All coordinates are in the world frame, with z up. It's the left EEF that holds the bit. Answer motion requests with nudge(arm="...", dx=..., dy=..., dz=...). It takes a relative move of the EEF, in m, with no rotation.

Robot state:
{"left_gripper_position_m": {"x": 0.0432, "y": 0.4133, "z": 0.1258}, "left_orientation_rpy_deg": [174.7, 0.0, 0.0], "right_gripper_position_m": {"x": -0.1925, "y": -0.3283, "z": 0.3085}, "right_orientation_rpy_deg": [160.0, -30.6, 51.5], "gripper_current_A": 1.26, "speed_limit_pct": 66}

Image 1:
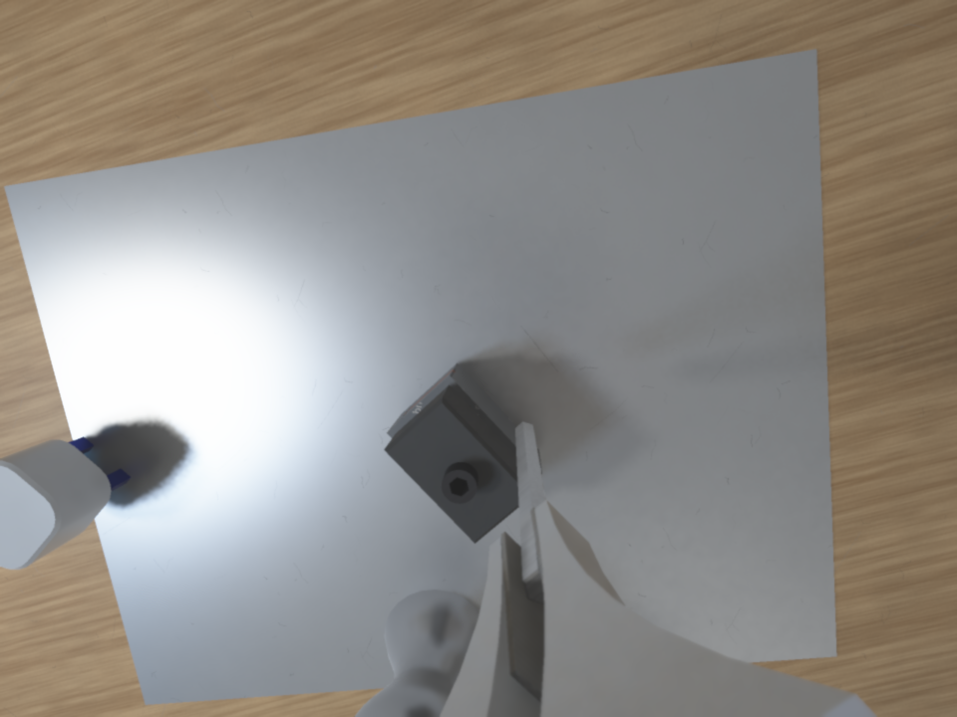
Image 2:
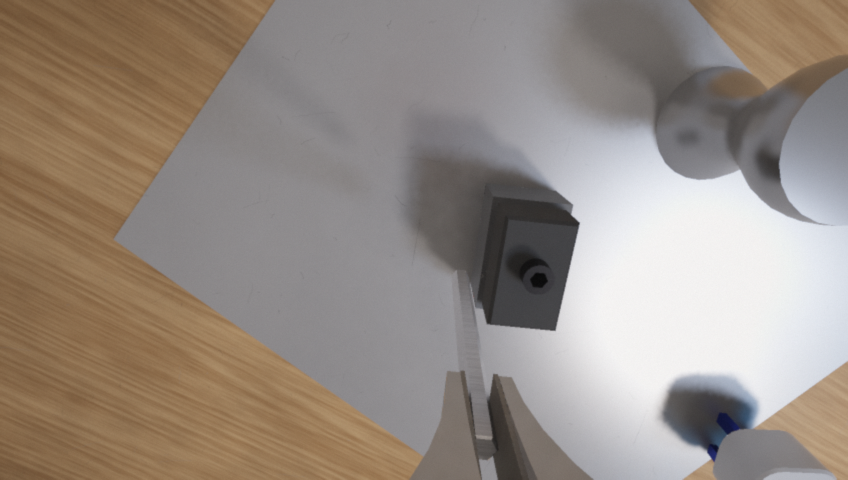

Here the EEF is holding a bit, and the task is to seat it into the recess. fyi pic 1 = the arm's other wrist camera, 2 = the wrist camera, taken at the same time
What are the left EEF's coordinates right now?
{"x": 0.0432, "y": 0.4133, "z": 0.1258}
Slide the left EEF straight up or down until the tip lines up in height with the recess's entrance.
nudge(arm="left", dx=0.0000, dy=0.0000, dz=-0.0030)
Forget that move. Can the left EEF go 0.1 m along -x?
nudge(arm="left", dx=-0.1000, dy=0.0000, dz=0.0000)
